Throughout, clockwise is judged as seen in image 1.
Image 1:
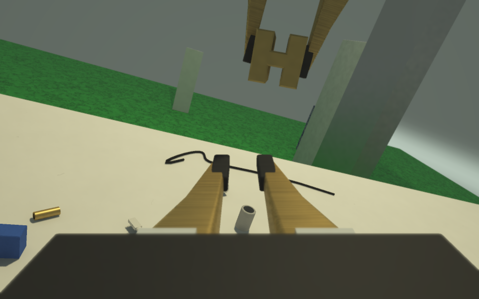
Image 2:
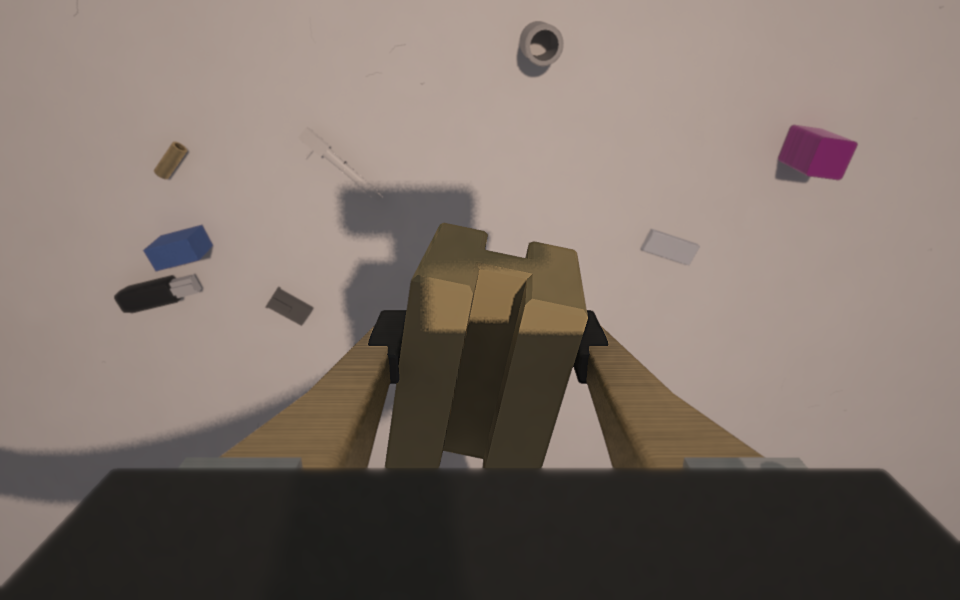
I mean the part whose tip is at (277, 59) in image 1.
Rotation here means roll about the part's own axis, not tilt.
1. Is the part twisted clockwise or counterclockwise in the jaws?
Counterclockwise

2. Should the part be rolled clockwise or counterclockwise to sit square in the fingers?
Clockwise
